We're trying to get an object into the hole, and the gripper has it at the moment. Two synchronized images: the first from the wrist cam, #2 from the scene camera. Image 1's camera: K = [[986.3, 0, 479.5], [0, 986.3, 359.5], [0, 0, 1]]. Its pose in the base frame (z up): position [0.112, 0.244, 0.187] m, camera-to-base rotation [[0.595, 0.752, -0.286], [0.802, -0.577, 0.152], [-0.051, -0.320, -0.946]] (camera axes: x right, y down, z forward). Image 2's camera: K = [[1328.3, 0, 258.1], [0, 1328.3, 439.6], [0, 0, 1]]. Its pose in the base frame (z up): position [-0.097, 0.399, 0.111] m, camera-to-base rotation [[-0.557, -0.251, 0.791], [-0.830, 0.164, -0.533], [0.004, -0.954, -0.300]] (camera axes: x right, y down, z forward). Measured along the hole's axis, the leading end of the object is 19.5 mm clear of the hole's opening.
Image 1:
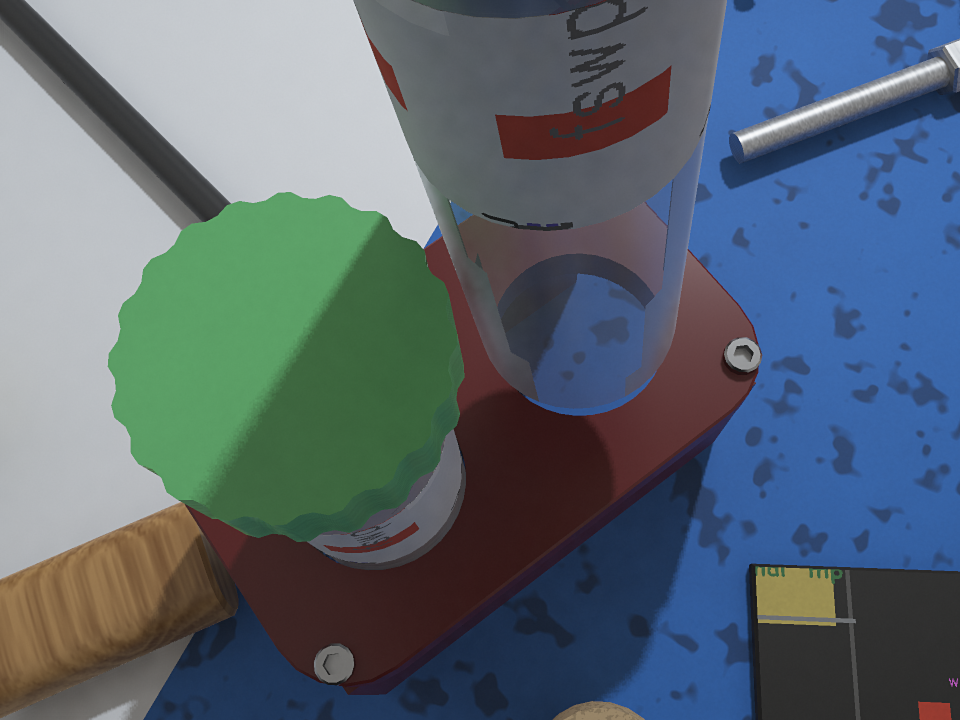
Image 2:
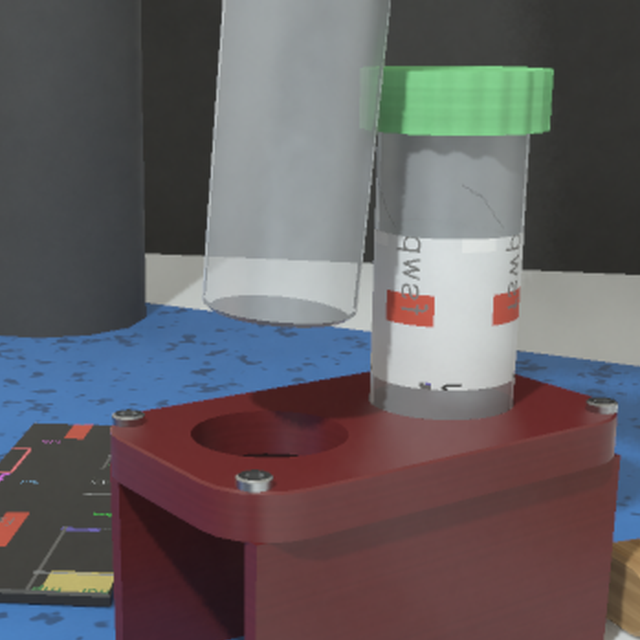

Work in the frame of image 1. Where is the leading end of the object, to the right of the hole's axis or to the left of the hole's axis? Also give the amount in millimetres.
0.5 mm left
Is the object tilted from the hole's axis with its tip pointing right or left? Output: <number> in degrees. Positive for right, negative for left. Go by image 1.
4.6
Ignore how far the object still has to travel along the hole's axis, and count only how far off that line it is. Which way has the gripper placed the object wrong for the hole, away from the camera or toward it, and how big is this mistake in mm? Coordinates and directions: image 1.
Toward the camera, 5.2 mm.
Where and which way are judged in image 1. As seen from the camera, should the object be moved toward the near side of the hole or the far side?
far
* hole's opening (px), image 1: (578, 332)
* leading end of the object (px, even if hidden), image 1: (576, 317)
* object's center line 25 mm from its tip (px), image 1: (567, 232)
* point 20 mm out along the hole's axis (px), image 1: (585, 279)
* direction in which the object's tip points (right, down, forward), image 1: [0.13, 0.32, 0.94]
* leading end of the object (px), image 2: (278, 310)
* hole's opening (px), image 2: (269, 432)
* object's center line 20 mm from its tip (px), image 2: (289, 188)
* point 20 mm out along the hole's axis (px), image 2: (270, 313)
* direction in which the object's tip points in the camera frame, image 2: [-0.08, 0.95, 0.31]
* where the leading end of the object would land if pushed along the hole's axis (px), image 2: (277, 424)
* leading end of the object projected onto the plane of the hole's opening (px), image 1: (571, 364)
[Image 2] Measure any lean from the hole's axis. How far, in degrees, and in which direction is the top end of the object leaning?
4.6° to the right
